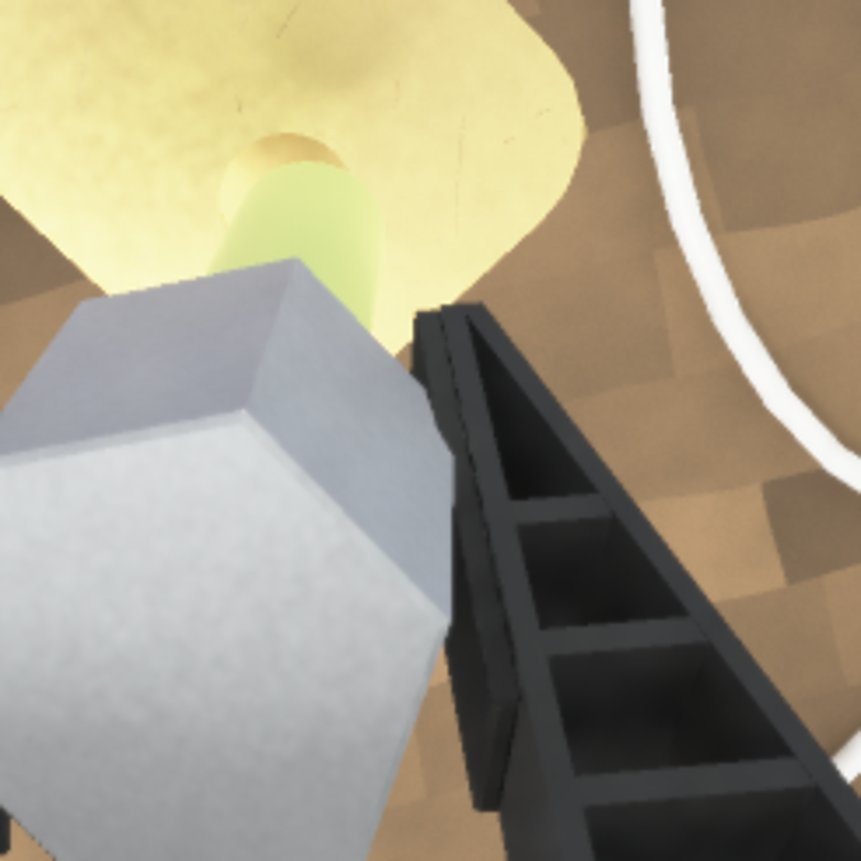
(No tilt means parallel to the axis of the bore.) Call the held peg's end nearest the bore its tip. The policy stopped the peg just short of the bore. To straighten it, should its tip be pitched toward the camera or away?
Its tip should be pitched toward the camera.
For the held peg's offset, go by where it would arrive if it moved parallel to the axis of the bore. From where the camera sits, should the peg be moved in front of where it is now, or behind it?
behind
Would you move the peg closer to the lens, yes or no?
No
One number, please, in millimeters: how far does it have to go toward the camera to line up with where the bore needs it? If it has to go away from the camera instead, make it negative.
-4 mm
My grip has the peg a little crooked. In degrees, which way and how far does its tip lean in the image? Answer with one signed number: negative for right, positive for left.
-9°
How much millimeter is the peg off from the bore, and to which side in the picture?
1 mm to the right
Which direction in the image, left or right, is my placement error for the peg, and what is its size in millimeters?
Right, 1 mm
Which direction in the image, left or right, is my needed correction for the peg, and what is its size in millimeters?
Left, 1 mm
